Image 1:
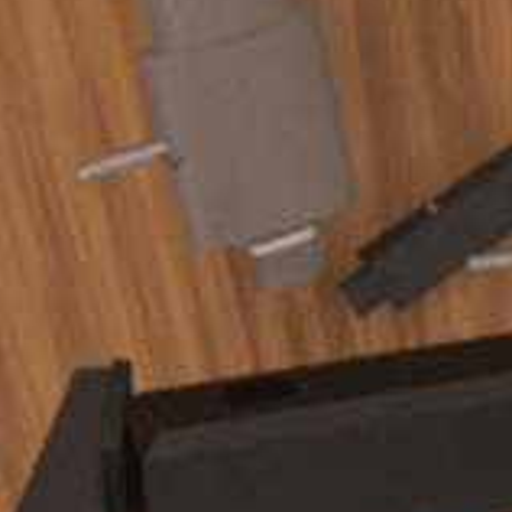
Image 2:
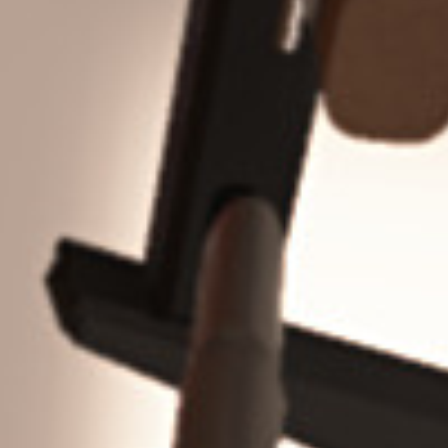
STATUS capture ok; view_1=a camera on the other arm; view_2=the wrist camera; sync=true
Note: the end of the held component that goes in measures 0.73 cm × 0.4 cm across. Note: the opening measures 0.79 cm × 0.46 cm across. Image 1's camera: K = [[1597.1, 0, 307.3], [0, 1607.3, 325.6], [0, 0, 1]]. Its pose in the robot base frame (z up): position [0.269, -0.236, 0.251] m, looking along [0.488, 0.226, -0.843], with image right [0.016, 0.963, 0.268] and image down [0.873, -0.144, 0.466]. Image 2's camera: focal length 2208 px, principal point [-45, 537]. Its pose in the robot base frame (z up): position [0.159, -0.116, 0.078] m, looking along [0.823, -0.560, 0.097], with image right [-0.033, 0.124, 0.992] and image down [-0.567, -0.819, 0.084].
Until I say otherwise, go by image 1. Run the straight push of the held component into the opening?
Not yet. Tilt the held component's back end 11° right and 4° to the near side, pivoting on its tip. Twist it 6° clockwise, as seen from its back end. Shift the held component 3.6 mm left and 1.0 mm to the near side. Then slide it straight in.
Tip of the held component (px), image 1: [291, 278]
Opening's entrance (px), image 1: [258, 392]
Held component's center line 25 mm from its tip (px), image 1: [226, 20]
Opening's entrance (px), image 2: [230, 220]
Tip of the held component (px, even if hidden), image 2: [247, 238]
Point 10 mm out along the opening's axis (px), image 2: [239, 267]
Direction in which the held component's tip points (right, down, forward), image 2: [0.15, -0.68, 0.72]
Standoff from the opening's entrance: 11.4 mm
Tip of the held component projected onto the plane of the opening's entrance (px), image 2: [237, 184]
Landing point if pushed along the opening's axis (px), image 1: [295, 385]
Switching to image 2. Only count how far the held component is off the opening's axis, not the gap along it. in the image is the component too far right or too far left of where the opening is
too far right
